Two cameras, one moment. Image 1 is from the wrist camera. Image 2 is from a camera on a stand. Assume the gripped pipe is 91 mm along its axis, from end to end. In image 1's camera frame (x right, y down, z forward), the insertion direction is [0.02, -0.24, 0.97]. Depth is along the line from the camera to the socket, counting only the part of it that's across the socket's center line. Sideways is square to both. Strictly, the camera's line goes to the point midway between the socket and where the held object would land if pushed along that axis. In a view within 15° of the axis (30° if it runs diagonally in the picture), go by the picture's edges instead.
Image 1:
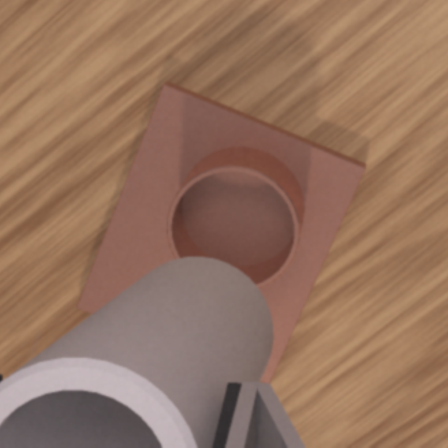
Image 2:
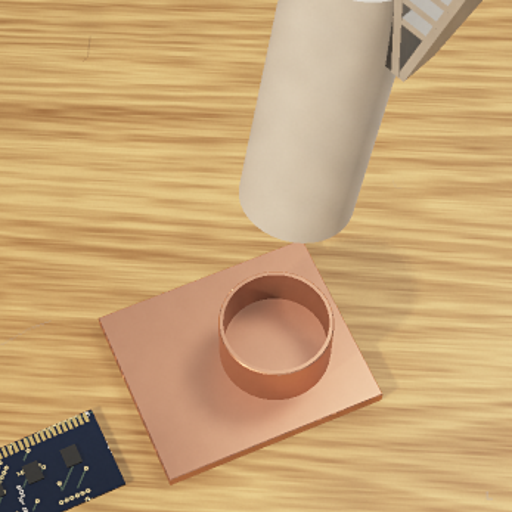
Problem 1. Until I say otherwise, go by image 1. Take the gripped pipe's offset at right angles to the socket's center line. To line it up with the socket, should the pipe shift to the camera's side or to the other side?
the other side
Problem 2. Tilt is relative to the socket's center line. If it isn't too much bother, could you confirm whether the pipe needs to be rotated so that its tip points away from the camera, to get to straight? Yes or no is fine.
No
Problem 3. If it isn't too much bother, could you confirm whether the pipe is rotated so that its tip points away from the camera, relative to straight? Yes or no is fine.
Yes
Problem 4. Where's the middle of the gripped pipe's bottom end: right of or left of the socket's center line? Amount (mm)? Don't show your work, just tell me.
0 mm
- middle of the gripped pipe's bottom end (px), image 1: x=196, y=333
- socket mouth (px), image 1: x=233, y=230
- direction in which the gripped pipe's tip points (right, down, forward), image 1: [0.04, -0.02, 1.00]
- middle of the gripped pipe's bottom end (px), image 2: x=296, y=197
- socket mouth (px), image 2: x=276, y=321
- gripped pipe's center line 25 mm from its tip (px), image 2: x=311, y=138
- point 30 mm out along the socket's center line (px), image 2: x=278, y=280
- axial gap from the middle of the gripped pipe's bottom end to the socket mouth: 78 mm
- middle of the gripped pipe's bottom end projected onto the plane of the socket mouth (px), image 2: x=289, y=317
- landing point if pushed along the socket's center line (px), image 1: x=239, y=217
